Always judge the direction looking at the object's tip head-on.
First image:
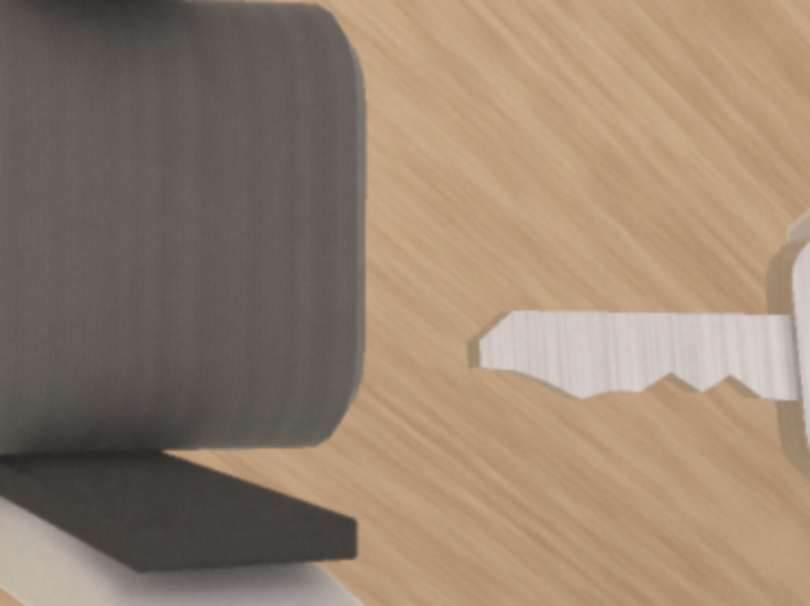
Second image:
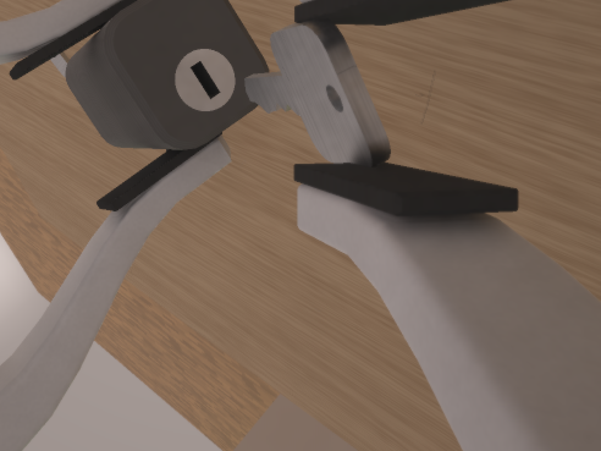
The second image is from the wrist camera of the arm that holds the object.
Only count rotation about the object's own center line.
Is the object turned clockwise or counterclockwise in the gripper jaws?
clockwise
